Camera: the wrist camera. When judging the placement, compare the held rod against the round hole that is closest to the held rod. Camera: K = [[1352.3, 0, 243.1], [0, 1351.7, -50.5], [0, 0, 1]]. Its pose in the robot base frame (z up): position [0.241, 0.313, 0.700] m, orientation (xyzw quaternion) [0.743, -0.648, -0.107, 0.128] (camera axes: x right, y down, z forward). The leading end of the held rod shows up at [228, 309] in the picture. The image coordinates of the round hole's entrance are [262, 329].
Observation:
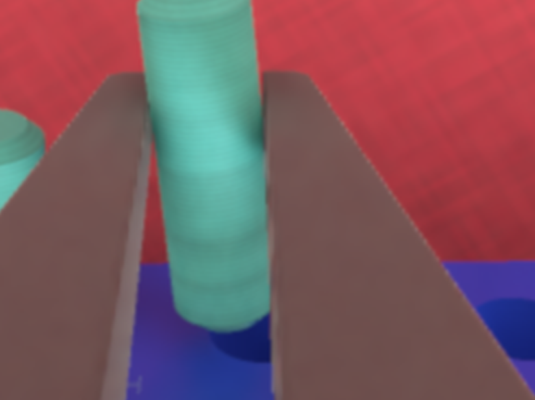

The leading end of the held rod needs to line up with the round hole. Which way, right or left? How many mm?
Right, 3.3 mm
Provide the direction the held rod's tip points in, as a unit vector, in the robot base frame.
[-0.97, -0.23, 0.01]
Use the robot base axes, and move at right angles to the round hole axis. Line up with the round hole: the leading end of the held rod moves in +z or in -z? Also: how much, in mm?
-z, 0.3 mm
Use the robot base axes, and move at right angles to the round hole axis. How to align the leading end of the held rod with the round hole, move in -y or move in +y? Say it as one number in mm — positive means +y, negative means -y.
-3.3
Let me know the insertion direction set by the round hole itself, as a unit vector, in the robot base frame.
[-0.99, -0.14, 0.00]
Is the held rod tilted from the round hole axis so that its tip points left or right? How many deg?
Right, 5.3 degrees
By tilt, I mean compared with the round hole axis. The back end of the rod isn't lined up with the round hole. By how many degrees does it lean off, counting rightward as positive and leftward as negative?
-5.3°
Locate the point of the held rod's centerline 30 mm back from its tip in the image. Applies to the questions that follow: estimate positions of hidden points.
[196, 26]
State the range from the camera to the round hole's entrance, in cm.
13.9 cm
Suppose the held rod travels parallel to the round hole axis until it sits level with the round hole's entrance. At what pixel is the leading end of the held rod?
[228, 331]
